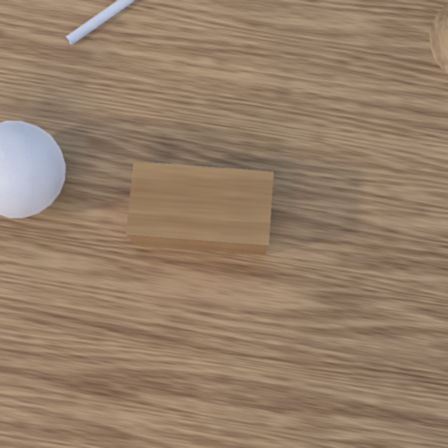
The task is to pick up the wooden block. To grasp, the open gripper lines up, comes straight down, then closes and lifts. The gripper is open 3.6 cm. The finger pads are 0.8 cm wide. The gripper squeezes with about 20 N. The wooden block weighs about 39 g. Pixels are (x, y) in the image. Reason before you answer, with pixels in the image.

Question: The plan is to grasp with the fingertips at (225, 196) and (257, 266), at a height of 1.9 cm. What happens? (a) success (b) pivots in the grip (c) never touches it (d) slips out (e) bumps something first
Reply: Way in: a finger hits the wooden block at (232, 186).
Answer: e
